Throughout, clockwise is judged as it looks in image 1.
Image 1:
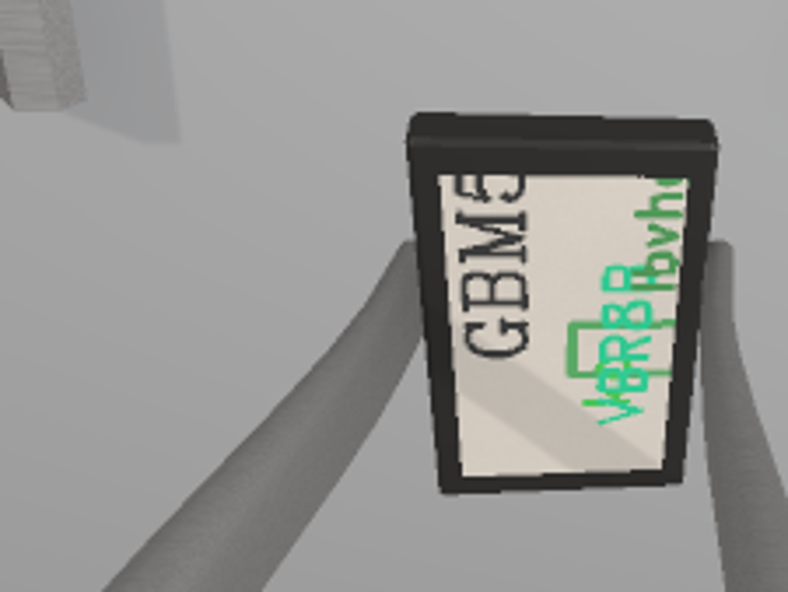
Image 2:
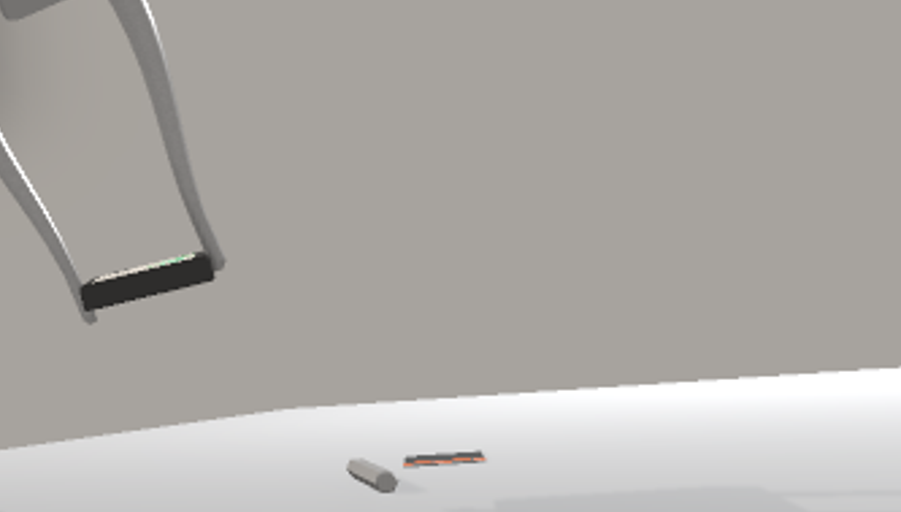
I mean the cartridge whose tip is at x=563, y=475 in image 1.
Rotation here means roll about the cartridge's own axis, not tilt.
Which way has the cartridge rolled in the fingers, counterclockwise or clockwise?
Counterclockwise
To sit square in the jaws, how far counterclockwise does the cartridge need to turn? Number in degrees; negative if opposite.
-9
